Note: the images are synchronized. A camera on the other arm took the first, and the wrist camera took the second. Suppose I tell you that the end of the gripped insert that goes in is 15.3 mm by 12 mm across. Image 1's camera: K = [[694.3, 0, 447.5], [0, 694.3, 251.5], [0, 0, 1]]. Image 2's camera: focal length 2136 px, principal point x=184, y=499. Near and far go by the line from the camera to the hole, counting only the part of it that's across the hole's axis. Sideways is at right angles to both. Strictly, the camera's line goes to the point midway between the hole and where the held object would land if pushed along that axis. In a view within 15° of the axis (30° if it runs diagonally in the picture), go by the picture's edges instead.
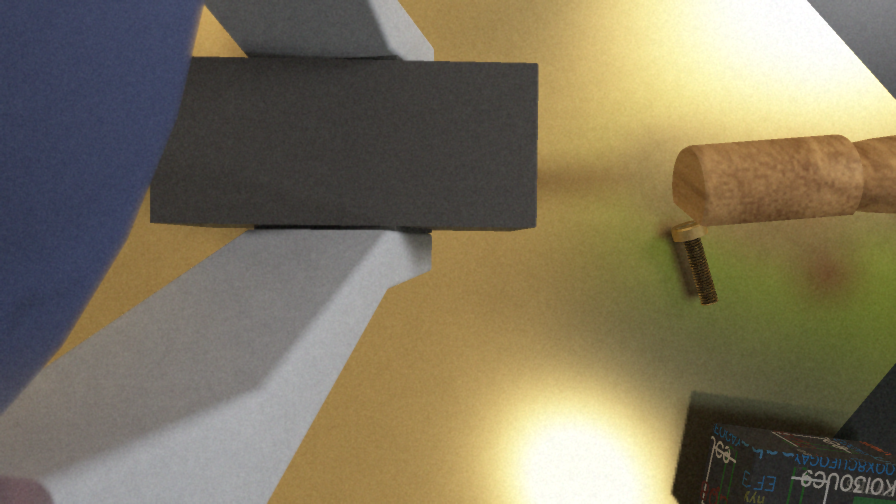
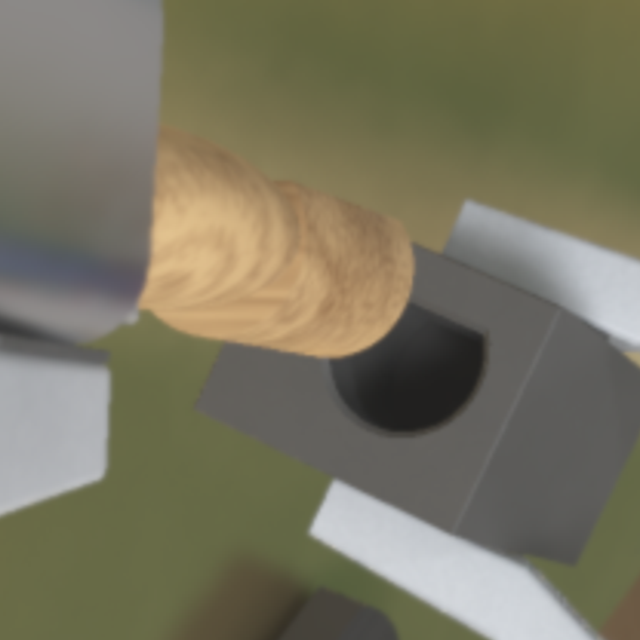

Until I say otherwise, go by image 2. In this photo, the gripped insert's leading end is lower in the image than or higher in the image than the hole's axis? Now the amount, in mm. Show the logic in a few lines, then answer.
Tip at x=333, y=271, hole at x=404, y=351
Gap along the axis ≈ 27.8 mm
Pushed straight in, it lands at x=420, y=321
Its miss has a component of 34.5 px up in the image
Scale that way ≈ 10.04 px/mm
Offset = 34.5 / 10.04 = 3.4 mm
Answer: higher, 3.4 mm

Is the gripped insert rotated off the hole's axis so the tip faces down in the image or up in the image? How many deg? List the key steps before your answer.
Tip at x=333, y=271
50 mm back along its center line: x=66, y=197
If it were straight, that would be at x=98, y=135
The difference has a component of 69.1 px down in the image
At about 15.09 px/mm, that's 69.1 / 15.09 = 4.6 mm
Its rear end leans asin(4.6 / 50) = 5° that way, so its tip points up in the image
Answer: up, 5°

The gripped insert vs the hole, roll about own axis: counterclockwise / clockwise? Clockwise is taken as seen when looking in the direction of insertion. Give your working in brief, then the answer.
Across its tip, its midline runs from x=330, y=335 to x=337, y=207
Matched to the hole, that would run from x=308, y=330 to x=359, y=211
So it's rolled about 22° counterclockwise
Answer: counterclockwise
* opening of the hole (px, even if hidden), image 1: x=525, y=168
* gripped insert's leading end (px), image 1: x=687, y=190
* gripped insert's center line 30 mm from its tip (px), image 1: x=858, y=177
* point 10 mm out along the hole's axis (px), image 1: x=584, y=169
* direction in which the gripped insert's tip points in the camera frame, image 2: [0.42, 0.00, 0.91]
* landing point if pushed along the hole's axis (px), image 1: x=525, y=188

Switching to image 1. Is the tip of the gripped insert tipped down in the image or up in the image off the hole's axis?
down

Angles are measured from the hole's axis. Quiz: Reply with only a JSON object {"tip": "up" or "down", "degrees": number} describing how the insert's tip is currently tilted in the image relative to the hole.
{"tip": "down", "degrees": 5}
